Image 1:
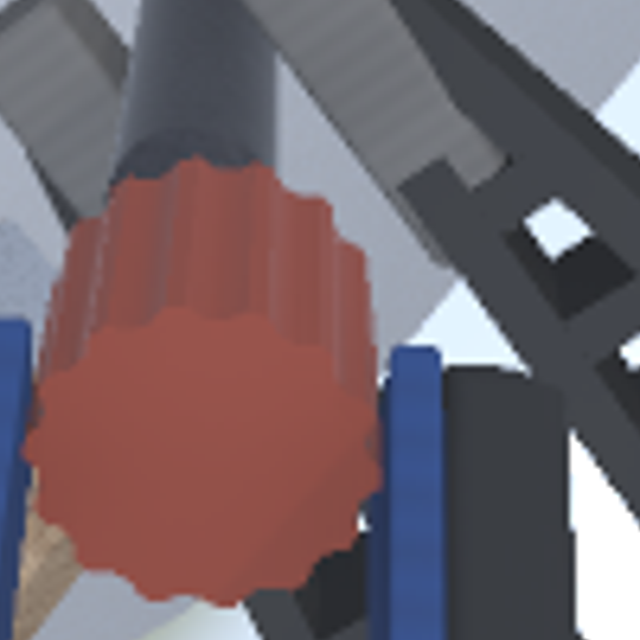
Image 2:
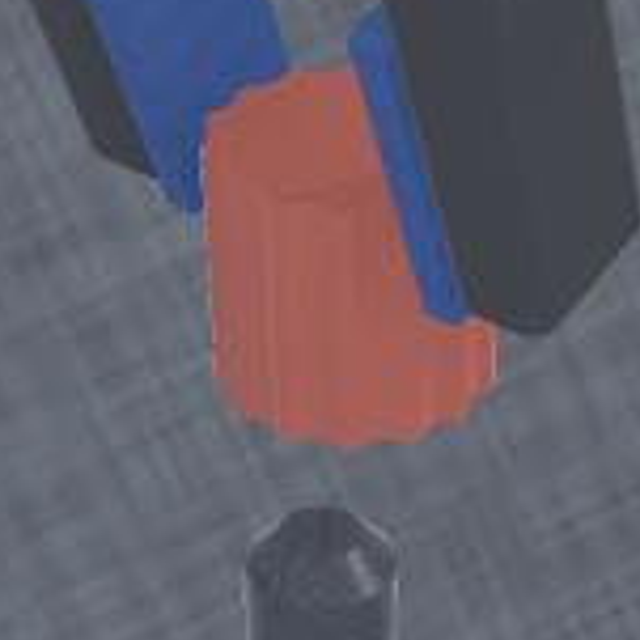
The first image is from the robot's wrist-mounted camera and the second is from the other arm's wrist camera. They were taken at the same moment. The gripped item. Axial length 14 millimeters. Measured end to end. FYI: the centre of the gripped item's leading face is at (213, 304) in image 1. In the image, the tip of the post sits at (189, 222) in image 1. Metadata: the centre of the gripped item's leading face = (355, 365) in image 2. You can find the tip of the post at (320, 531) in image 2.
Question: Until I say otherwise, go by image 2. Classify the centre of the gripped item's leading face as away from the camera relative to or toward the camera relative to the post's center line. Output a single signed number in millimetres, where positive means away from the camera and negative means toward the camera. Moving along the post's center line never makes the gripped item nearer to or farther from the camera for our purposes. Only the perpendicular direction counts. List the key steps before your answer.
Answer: Image 2: leading end at (355, 365), post at (320, 531)
Image 1: leading end at (213, 304), post at (189, 222)
Let g be the gap along the axis, d the offset away from image 2's camera, and s the offset to the right in image 2
s ≈ 1.9 mm
In image 2 it looks 8.9 mm out along the axis: 0.8 g + 0.6 d - 0.01 s = 8.9
In image 1 it looks 3.7 mm out along the axis: 0.42 g - 0.68 d - 0.6 s = 3.7
Solving: g = 11.3 mm, d = -0.2 mm
Answer: -0.2
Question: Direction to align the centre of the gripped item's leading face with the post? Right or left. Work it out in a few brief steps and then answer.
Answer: Leading end at (355, 365), post at (320, 531)
Gap along the axis ≈ 11.1 mm
Pushed straight on, it lands at (353, 533)
Its miss has a component of 32.7 px right
Scale that way ≈ 17.69 px/mm
Offset = 32.7 / 17.69 = 1.8 mm
Answer: Left
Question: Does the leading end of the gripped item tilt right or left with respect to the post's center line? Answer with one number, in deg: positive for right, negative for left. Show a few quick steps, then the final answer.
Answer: Leading end at (355, 365)
10 mm back along its center line: (352, 199)
If it were straight, that would be at (357, 196)
The difference has a component of 5.1 px left
At about 19.84 px/mm, that's 5.1 / 19.84 = 0.3 mm
Its tail end leans asin(0.3 / 10) = 2° that way, so its leading end points right
Answer: 2
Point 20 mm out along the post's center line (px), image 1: (171, 417)
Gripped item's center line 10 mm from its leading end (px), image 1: (205, 417)
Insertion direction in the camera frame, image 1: [0.02, -0.53, 0.85]
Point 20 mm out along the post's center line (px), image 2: (320, 215)
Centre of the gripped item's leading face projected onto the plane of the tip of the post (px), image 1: (220, 204)
